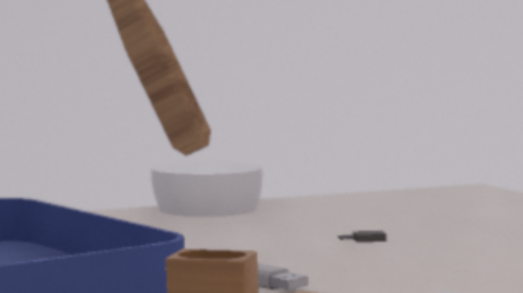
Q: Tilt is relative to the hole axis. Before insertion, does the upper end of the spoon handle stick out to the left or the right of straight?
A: left
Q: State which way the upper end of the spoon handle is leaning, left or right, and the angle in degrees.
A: Left, 23.3 degrees
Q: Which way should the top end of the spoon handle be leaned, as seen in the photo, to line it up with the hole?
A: Right
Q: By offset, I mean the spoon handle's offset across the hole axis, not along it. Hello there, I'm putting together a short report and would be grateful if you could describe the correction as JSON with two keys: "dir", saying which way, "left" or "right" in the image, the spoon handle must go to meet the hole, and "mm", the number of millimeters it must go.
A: {"dir": "right", "mm": 3.3}
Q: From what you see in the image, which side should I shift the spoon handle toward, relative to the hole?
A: The right
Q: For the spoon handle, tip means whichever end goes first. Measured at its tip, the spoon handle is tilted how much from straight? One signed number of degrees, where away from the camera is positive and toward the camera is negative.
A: -8.6°
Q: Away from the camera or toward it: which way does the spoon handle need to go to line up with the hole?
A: away
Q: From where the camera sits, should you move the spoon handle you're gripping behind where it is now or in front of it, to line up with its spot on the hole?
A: Behind
